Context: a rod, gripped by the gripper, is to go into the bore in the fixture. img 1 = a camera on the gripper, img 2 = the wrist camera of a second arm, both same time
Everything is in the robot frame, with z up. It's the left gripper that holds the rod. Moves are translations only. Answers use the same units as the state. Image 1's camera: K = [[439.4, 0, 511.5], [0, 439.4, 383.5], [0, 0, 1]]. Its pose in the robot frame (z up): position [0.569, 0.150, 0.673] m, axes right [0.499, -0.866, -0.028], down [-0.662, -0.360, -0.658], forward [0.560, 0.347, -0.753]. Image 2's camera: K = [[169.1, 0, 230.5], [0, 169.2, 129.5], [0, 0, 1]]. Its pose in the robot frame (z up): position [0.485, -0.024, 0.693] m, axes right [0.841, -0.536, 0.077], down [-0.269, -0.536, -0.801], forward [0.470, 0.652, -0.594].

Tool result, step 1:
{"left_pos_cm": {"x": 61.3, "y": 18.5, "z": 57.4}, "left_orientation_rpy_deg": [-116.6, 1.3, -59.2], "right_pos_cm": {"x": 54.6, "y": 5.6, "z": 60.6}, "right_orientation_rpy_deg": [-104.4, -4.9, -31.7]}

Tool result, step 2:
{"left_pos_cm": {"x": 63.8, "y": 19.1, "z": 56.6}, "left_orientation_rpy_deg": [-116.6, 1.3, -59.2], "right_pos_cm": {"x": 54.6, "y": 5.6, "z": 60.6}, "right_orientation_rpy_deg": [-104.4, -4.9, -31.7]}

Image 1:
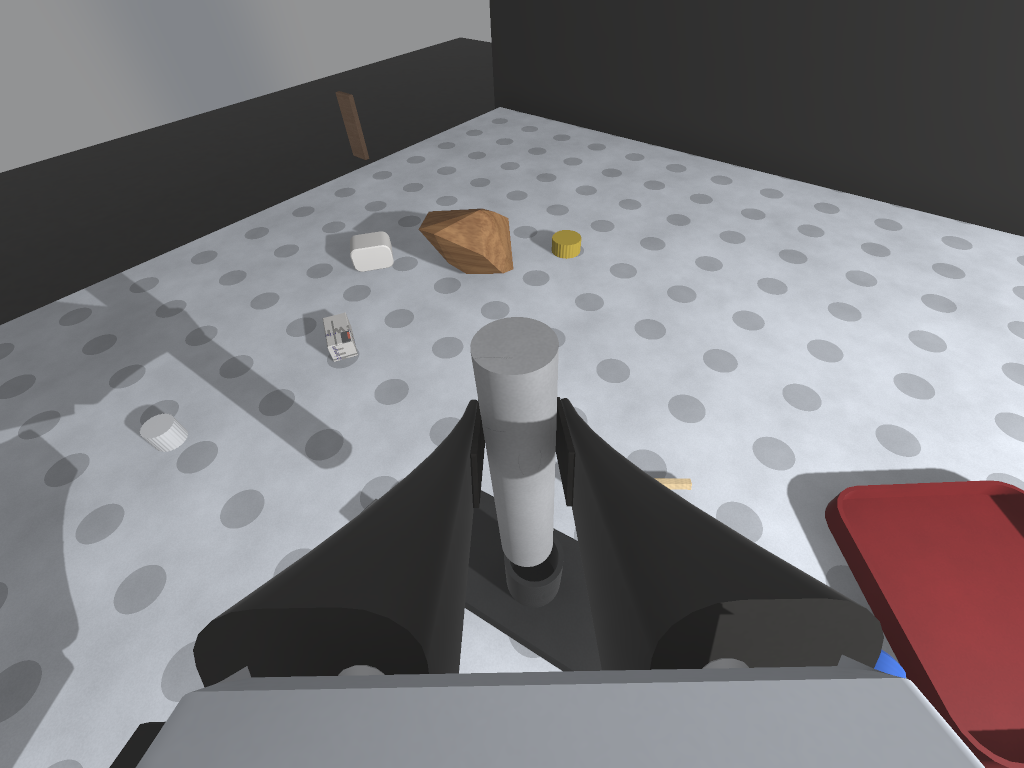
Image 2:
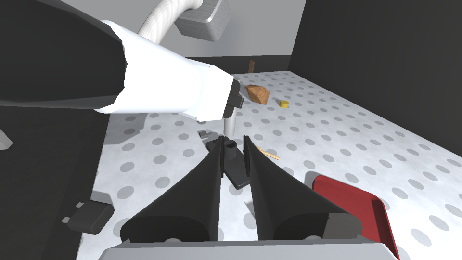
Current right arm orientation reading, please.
[-104.4, -4.9, -31.7]
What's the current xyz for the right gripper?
{"x": 54.6, "y": 5.6, "z": 60.6}
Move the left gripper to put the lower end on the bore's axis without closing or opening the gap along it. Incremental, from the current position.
{"x": 0.5, "y": -0.1, "z": 0.0}
